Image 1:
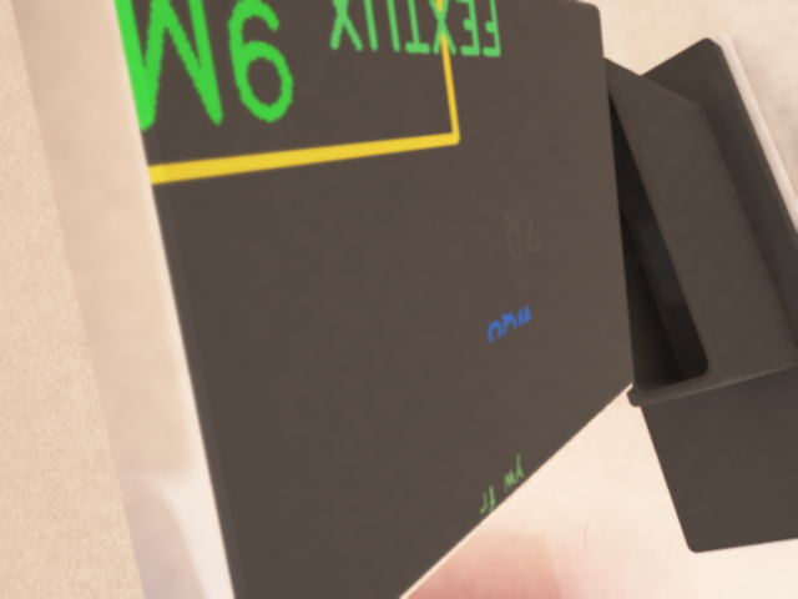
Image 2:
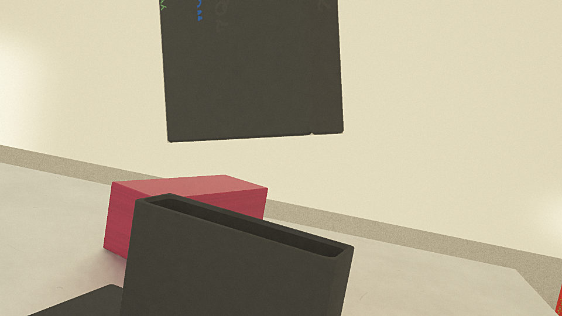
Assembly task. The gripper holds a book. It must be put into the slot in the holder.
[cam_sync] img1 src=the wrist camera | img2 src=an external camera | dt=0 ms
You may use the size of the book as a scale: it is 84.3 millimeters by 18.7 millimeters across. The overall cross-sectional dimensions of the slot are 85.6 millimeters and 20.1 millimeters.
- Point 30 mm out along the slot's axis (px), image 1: (561, 220)
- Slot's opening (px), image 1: (618, 229)
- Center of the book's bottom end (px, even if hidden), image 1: (578, 205)
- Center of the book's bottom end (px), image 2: (246, 138)
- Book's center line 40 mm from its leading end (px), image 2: (240, 36)
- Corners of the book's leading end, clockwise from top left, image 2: (167, 142), (313, 135), (344, 133), (198, 141)
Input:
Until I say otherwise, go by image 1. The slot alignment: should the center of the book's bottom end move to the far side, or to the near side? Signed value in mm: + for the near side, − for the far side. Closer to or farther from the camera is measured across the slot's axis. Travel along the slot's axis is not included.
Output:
-6.8
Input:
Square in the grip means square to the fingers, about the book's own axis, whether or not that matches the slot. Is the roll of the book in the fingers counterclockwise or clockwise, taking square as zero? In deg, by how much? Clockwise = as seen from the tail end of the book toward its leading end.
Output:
Counterclockwise, 1°
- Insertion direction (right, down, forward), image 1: [0.66, 0.00, 0.75]
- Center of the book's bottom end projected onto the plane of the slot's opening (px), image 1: (645, 218)
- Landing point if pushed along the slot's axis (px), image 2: (231, 225)
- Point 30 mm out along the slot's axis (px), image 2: (253, 151)
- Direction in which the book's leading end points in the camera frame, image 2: [0.05, 1.00, 0.04]
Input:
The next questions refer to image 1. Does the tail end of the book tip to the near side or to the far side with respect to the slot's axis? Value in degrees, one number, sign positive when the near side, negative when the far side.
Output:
8
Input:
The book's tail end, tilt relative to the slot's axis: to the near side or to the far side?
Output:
Near side
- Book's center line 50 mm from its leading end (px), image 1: (465, 243)
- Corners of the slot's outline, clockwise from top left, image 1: (539, 106), (599, 69), (710, 373), (637, 395)
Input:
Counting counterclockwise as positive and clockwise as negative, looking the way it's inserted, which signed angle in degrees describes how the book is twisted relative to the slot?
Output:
-20°
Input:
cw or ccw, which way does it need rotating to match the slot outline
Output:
ccw
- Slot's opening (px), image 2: (241, 222)
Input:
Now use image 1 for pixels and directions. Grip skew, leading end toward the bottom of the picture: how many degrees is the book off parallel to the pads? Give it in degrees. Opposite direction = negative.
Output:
-13
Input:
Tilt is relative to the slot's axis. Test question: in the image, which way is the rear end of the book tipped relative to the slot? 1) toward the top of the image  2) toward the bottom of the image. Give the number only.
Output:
2
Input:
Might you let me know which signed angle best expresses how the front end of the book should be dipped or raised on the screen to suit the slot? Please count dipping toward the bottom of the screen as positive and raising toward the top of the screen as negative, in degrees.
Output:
+12°
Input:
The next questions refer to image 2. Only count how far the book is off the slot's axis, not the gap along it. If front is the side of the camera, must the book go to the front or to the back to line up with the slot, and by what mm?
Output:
To the back, 7.0 mm.
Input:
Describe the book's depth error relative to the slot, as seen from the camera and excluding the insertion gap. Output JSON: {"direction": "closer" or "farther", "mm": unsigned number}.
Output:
{"direction": "closer", "mm": 7.0}
